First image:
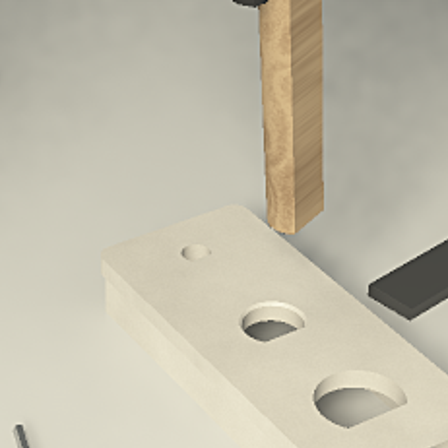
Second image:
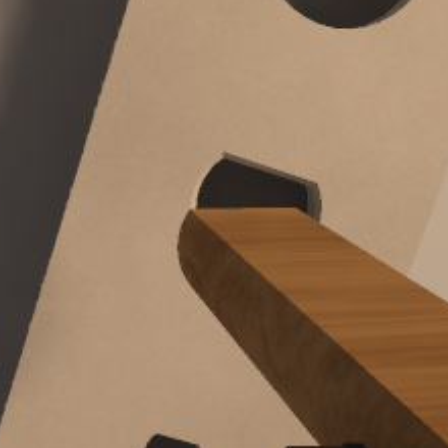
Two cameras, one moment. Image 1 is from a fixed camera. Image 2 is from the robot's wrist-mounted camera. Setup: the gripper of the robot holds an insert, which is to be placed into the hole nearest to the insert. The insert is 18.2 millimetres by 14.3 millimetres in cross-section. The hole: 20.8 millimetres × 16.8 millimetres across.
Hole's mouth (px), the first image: (273, 322)
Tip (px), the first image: (296, 218)
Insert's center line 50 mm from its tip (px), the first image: (292, 73)
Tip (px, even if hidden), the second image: (240, 244)
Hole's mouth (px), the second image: (256, 209)
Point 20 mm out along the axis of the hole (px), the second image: (277, 226)
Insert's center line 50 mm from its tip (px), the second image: (363, 351)
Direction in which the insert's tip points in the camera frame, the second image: [-0.22, -0.29, 0.93]
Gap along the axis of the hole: 35.4 mm
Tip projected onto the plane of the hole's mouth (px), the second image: (210, 209)
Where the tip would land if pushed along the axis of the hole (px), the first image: (288, 311)
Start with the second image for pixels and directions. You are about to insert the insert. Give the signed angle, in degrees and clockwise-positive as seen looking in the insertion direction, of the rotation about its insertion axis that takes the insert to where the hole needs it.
+18°
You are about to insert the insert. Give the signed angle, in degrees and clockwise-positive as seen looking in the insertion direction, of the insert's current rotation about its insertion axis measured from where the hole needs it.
-18°
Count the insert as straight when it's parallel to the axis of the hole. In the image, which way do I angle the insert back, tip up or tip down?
Tip down
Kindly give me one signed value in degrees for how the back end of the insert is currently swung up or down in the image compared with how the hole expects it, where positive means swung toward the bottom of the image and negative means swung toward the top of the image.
+3°
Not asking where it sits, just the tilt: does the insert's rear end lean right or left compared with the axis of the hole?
Right
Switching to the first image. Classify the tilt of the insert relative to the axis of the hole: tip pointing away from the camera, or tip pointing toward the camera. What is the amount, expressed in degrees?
Away, 3°
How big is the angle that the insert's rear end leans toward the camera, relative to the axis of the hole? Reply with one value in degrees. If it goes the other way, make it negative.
3
